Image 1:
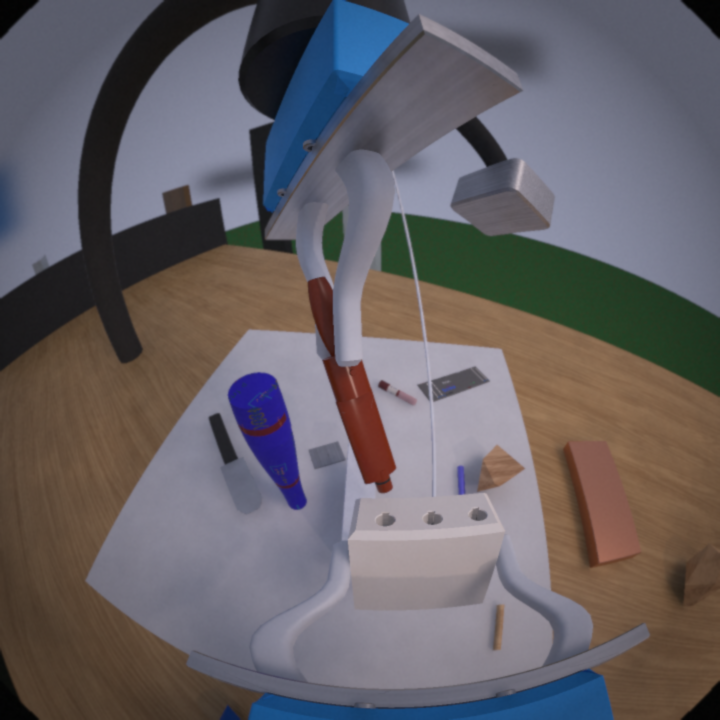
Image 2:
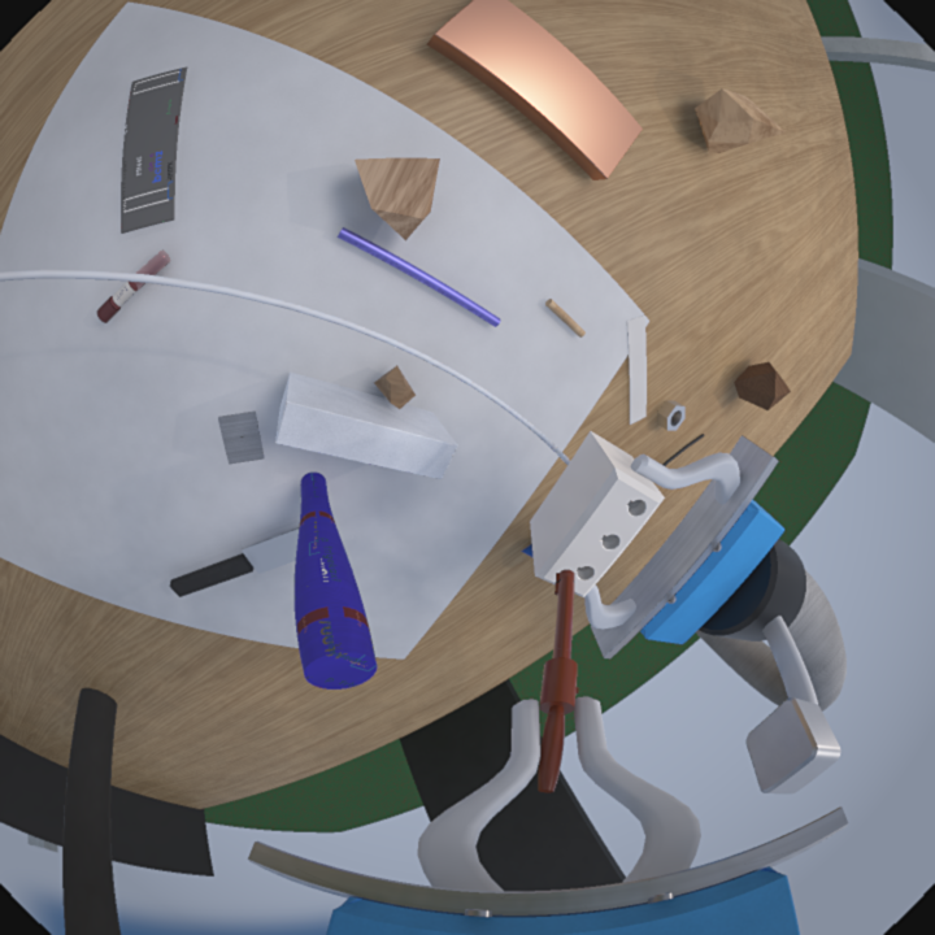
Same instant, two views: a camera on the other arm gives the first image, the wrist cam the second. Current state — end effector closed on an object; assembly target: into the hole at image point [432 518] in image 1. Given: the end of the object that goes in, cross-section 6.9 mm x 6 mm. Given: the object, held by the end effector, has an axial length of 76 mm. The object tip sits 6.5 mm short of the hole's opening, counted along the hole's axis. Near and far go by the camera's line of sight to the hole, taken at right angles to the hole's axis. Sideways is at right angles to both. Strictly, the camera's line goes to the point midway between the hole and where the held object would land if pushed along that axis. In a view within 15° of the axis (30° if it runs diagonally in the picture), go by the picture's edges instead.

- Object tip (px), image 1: (385, 488)
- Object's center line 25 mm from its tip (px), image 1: (364, 428)
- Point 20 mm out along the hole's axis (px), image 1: (436, 469)
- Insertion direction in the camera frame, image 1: [0.04, 0.99, 0.15]
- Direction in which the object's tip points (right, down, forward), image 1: [0.30, 0.95, 0.12]
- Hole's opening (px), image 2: (611, 542)
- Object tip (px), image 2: (566, 574)
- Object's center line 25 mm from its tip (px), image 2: (563, 633)
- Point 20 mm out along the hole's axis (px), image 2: (624, 575)
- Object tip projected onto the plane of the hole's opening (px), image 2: (564, 563)
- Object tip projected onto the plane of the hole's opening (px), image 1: (385, 503)

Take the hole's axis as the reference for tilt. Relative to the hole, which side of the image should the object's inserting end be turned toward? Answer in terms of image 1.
Left

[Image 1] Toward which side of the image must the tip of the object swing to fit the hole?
Left

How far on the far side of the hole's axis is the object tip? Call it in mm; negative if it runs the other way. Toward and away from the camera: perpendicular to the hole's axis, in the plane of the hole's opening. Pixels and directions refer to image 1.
9.0

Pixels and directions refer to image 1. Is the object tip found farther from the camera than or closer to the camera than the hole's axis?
Farther

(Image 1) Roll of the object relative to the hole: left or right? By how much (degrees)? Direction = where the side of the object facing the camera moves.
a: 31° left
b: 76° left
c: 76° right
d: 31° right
d

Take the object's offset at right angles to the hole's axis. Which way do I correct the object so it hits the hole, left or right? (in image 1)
right

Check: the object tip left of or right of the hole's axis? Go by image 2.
Left

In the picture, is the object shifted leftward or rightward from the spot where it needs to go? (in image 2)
It's shifted leftward.
